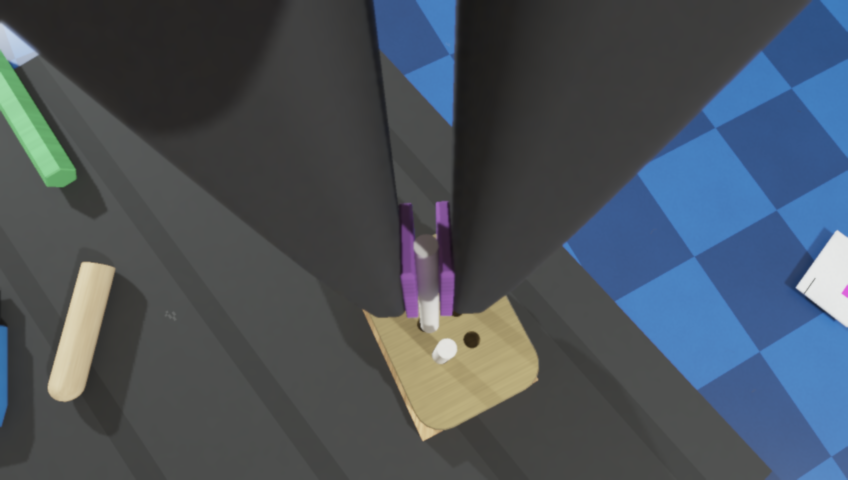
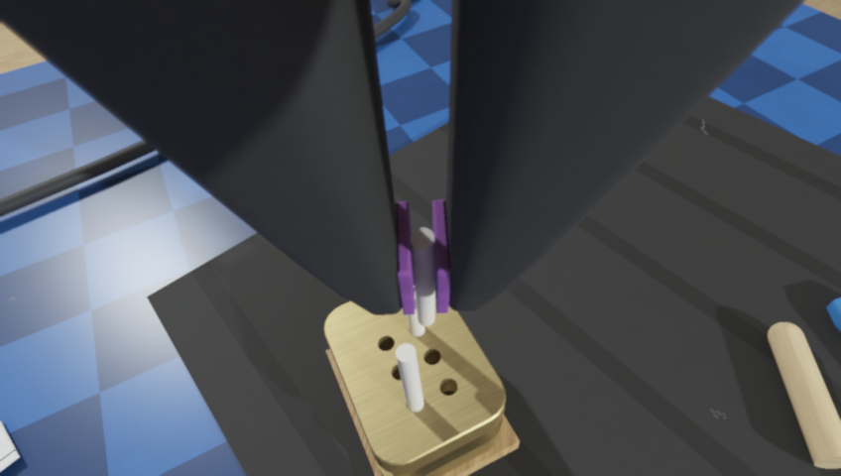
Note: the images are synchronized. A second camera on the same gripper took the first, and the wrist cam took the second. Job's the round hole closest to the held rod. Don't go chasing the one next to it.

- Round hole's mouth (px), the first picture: x=425, y=323
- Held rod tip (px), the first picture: x=429, y=324
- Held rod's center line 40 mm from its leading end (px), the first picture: x=426, y=250
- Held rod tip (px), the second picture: x=426, y=317
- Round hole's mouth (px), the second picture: x=432, y=356
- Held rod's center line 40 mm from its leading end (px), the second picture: x=422, y=243
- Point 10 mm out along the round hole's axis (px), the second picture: x=430, y=338
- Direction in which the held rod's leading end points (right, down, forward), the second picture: [0.02, 0.47, 0.88]
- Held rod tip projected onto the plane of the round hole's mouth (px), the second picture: x=429, y=349
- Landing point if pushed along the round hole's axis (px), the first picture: x=427, y=331
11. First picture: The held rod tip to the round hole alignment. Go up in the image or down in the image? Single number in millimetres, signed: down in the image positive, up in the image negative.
-2.0
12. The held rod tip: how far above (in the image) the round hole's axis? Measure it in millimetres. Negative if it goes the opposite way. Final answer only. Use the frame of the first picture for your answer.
-2.0
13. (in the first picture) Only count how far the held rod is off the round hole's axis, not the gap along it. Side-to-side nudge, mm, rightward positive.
-0.7 mm
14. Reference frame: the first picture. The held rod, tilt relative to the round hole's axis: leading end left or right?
Right
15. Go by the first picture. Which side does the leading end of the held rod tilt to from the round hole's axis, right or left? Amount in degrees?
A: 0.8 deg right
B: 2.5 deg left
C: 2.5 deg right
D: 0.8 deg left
C
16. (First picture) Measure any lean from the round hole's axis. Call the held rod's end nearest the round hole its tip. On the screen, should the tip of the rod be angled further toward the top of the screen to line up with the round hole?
Yes
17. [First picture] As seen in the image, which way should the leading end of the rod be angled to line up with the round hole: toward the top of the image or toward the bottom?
top
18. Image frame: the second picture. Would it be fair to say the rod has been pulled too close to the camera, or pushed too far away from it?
pushed
